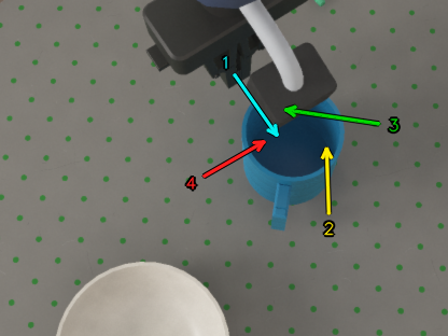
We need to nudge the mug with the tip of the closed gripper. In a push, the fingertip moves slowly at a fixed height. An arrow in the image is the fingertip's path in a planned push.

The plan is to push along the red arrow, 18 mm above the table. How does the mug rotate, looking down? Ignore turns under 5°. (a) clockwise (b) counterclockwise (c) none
a
